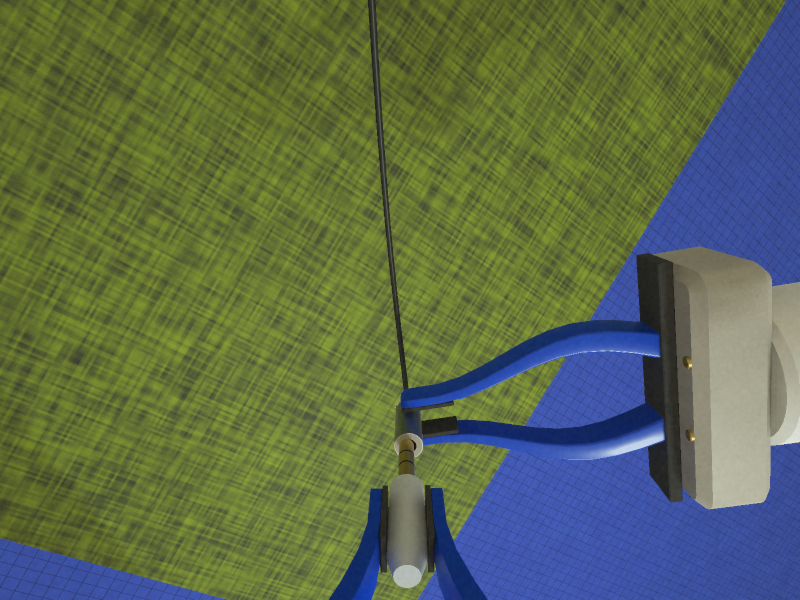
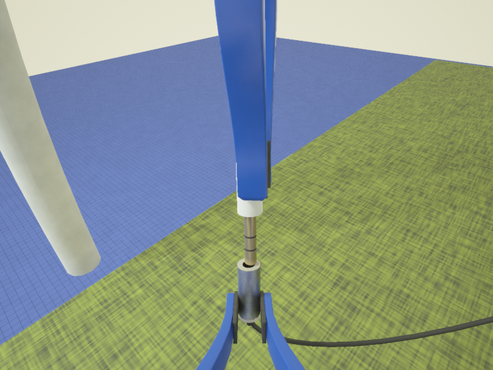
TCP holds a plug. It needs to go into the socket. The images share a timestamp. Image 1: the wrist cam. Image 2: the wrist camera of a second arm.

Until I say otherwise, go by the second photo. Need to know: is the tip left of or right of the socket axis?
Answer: right

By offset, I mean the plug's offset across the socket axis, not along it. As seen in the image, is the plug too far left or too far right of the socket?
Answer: Too far right

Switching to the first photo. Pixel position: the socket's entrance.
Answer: [408, 446]

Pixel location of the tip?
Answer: [406, 444]

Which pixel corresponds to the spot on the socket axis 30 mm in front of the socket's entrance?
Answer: [409, 490]

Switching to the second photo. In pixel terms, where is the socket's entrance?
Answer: [248, 264]

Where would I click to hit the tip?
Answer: [250, 263]

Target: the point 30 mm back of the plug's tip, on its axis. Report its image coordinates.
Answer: [249, 211]

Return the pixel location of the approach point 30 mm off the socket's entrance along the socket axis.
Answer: [247, 212]

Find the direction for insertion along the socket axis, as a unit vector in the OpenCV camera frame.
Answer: [0.01, 0.95, 0.32]

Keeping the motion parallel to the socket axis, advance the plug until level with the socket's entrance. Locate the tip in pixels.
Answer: [250, 263]

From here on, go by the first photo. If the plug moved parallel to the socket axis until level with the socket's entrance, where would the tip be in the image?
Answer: [406, 444]
